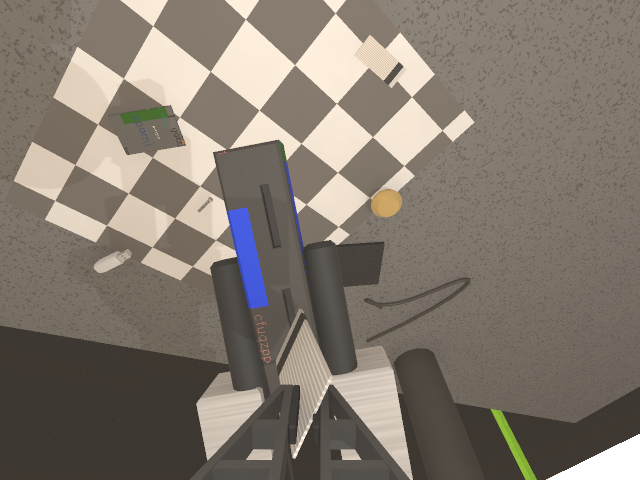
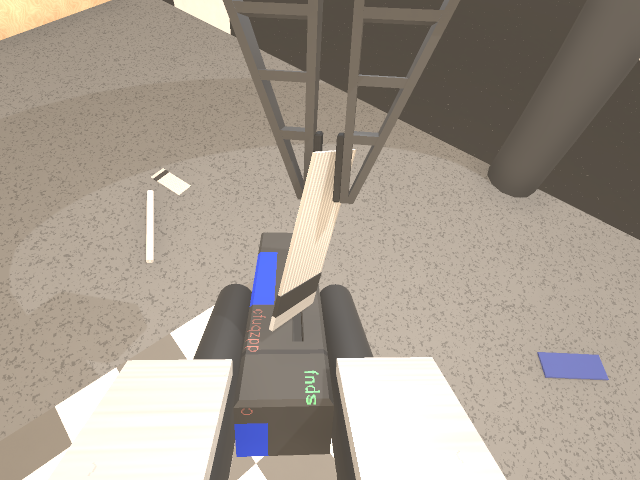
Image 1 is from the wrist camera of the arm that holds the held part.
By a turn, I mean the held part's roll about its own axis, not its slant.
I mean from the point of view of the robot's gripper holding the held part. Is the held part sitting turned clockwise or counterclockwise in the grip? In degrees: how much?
Clockwise, 25°

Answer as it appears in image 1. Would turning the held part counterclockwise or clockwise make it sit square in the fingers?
Counterclockwise

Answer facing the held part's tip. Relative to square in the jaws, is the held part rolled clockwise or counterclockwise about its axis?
Counterclockwise

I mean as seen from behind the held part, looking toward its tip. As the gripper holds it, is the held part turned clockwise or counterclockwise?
Clockwise
